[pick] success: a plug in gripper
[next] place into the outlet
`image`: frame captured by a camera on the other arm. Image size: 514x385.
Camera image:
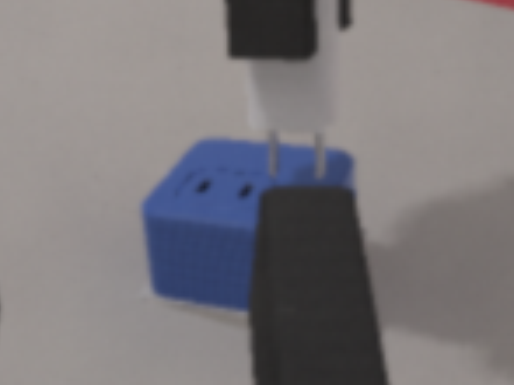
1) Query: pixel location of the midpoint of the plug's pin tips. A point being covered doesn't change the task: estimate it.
(298, 174)
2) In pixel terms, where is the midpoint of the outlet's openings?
(224, 188)
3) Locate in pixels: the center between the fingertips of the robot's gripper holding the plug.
(293, 41)
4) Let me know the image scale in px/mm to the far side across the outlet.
1.7
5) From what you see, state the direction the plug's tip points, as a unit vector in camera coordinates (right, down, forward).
[0.08, 0.96, 0.27]
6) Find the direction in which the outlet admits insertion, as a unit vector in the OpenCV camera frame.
[0.10, 0.91, 0.39]
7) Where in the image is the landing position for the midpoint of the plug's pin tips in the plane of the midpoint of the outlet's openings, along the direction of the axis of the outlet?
(299, 192)
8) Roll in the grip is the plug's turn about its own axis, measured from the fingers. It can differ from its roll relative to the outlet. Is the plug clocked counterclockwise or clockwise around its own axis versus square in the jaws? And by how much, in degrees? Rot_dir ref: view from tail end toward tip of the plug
Can't tell exactly from this view: somewhere between 15° clockwise and 17° counterclockwise. I'd look again from closer, or from another side.
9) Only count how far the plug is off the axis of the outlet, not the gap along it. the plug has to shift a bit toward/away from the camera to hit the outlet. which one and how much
away, 5.1 mm
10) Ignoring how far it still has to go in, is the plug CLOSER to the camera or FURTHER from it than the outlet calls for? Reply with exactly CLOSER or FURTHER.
CLOSER
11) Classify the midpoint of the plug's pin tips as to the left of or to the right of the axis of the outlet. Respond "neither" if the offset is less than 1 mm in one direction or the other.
right
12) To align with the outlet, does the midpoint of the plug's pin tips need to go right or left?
left
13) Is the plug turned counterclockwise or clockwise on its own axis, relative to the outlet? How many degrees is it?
Hard to tell from this view: probably between 5° clockwise and 27° counterclockwise. I'd look again from closer, or from another side.
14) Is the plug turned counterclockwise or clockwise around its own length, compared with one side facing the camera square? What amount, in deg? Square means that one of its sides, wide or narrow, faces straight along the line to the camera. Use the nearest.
Can't tell exactly from this view: probably between 19° clockwise and 12° counterclockwise. I'd look again from closer, or from another side.
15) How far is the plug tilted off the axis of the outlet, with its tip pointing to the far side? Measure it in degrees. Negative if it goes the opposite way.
-7
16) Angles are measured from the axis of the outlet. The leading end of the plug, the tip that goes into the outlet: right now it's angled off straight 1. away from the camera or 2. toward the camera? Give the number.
2
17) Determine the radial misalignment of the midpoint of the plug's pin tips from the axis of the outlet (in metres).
0.0212
